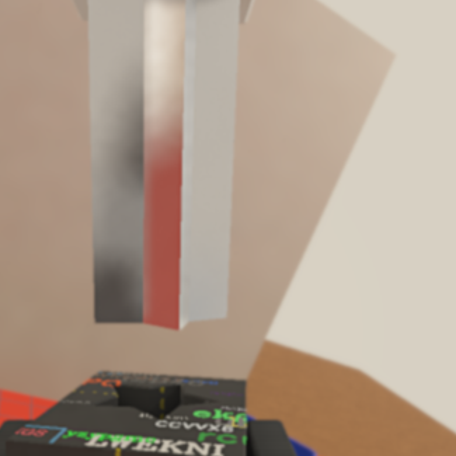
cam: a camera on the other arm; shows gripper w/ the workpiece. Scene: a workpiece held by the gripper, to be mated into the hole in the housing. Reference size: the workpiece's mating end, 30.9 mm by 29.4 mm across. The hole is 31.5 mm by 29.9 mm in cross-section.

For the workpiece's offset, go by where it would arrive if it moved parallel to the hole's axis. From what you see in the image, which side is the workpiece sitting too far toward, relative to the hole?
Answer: The right

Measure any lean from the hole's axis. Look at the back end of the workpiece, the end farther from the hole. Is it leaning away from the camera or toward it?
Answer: Toward it

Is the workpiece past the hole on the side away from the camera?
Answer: No
